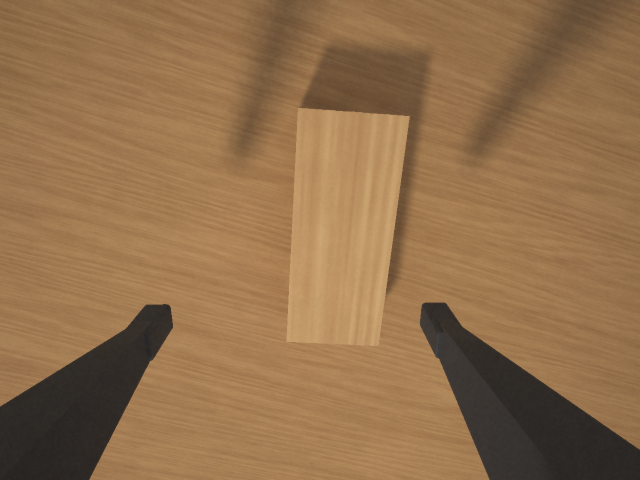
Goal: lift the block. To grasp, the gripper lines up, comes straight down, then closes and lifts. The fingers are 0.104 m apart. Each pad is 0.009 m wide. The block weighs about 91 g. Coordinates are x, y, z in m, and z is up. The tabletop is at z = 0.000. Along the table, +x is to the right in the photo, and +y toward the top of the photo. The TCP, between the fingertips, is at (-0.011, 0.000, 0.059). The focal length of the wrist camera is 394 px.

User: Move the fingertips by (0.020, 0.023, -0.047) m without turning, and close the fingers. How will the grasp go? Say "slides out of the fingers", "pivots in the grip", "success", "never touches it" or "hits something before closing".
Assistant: success
